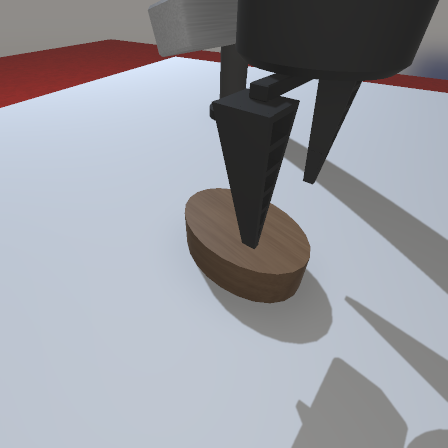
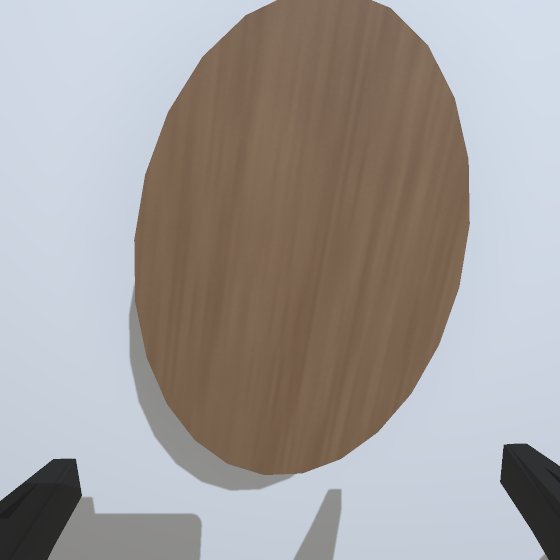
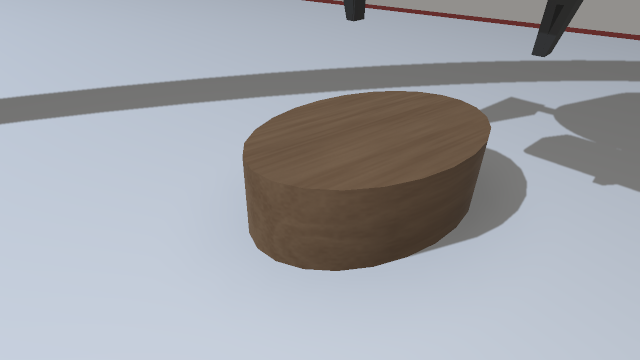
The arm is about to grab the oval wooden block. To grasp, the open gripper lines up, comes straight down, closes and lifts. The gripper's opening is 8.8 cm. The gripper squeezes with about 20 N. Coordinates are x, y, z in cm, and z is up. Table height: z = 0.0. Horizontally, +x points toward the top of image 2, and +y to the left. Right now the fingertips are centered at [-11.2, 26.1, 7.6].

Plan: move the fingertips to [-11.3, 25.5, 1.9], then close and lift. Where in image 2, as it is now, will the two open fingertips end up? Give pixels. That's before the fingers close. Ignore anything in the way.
[165, 365] and [439, 355]

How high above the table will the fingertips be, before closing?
1.9 cm

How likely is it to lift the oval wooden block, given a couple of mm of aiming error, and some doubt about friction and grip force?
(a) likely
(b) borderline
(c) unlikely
a
